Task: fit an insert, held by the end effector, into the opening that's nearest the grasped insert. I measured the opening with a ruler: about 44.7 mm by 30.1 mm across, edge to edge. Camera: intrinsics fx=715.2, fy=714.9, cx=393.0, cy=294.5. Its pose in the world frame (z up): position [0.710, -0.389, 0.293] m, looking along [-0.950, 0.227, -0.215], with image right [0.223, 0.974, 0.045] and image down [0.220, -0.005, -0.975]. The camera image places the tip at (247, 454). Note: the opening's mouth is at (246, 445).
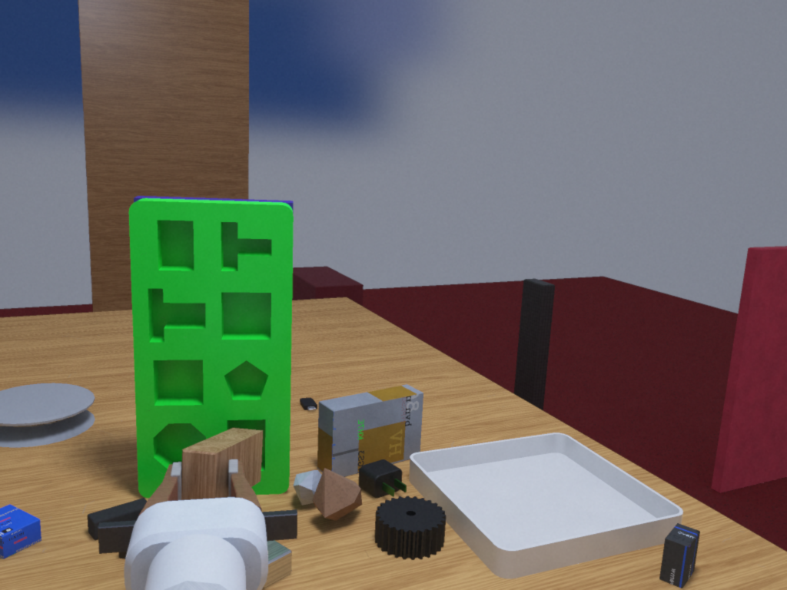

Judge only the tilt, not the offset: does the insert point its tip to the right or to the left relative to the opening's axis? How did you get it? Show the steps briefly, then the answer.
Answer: Tip at (247, 454)
50 mm back along its center line: (219, 468)
If it were straight, that would be at (244, 484)
The difference has a component of 25.8 px to the left
At about 1.42 px/mm, that's 25.8 / 1.42 = 18.2 mm
Its tail end leans asin(18.2 / 50) = 21° that way, so its tip points to the right
So: right

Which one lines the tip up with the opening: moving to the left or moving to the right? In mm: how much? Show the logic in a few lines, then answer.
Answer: Tip at (247, 454), opening at (246, 445)
Gap along the axis ≈ 16.5 mm
Pushed straight in, it lands at (248, 445)
Its miss has a component of 1.8 px to the right
Scale that way ≈ 1.26 px/mm
Offset = 1.8 / 1.26 = 1.4 mm
So: 1.4 mm left

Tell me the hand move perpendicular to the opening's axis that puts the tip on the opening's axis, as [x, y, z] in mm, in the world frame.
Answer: [-0.1, -1.5, -0.4]

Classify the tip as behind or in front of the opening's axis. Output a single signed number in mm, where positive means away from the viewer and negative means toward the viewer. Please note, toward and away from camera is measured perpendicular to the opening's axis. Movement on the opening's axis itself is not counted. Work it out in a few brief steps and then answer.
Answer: Tip at (247, 454), opening at (246, 445)
Gap along the axis ≈ 16.5 mm
Pushed straight in, it lands at (248, 445)
Its miss has a component of 0.6 px toward the viewer
Scale that way ≈ 1.15 px/mm
Offset = 0.6 / 1.15 = 0.5 mm
So: -0.5

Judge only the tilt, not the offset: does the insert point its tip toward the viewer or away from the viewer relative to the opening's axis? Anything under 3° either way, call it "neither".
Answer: away

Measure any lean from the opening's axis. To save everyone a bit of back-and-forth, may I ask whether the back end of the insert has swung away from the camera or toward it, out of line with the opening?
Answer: Toward

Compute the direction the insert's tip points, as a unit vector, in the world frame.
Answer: [-0.89, 0.41, -0.21]

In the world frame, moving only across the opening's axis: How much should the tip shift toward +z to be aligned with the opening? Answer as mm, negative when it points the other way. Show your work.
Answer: Move to the right ≈ -1.4 mm, along [0.07, 0.99, -0.10]
Move away from the viewer ≈ 0.5 mm, along [-0.01, -0.10, -1.00]
z: -1.4 × -0.1 + 0.5 × -1.0 = -0.4 mm
So: -0.4
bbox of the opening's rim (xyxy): [227, 419, 265, 471]
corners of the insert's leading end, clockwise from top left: (234, 429), (262, 431), (259, 479), (232, 476)
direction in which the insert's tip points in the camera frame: [0.19, 0.01, 0.98]
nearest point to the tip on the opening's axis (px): (245, 454)
